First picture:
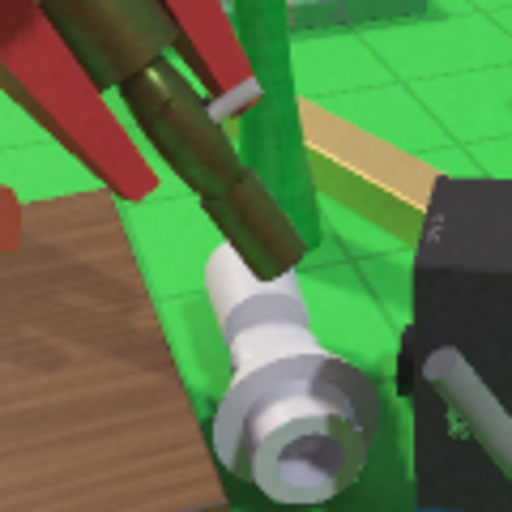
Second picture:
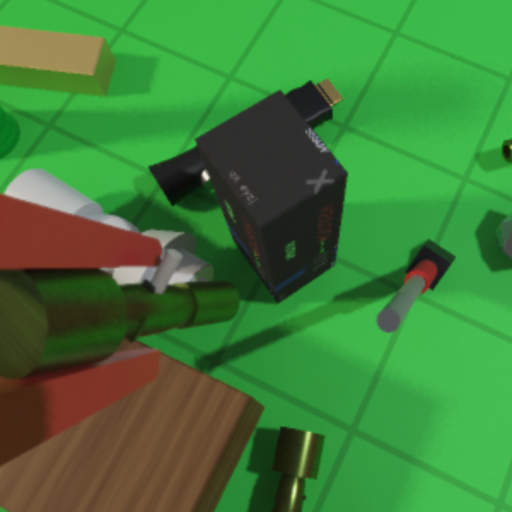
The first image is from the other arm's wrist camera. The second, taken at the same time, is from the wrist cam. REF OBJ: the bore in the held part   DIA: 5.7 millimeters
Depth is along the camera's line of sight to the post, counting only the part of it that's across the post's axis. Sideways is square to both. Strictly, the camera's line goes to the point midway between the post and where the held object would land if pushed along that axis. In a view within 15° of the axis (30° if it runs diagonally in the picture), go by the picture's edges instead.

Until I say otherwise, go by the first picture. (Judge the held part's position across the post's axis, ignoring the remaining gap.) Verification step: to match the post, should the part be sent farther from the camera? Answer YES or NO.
NO
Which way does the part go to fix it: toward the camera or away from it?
Toward the camera, 35.9 mm.
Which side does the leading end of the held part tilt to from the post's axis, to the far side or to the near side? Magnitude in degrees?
10° to the near side
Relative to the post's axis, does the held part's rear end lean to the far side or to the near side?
Far side
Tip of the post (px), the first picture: (440, 363)
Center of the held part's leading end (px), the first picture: (283, 263)
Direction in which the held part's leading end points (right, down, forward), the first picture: [0.54, 0.74, 0.40]
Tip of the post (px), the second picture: (388, 320)
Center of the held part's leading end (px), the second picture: (223, 301)
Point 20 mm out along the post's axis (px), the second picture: (370, 344)
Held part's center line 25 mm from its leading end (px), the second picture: (142, 309)
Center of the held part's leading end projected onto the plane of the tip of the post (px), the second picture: (236, 296)
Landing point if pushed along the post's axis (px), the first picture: (309, 294)
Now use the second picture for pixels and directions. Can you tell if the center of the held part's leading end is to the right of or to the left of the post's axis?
Left
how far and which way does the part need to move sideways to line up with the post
36.7 mm right
